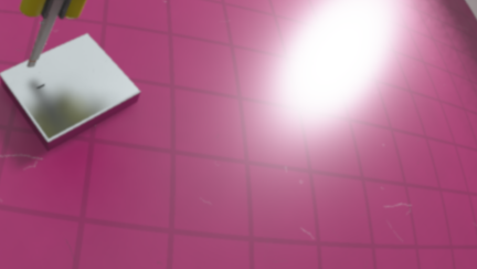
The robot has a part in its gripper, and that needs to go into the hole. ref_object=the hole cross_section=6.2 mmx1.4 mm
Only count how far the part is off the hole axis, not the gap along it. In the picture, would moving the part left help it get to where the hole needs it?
No
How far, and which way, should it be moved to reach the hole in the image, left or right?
5.4 mm right
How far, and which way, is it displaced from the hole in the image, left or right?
5.4 mm left
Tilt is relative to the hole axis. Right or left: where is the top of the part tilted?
right
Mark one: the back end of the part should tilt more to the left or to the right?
left
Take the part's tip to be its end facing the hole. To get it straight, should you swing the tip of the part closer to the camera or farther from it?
farther
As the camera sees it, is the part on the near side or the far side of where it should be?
the far side
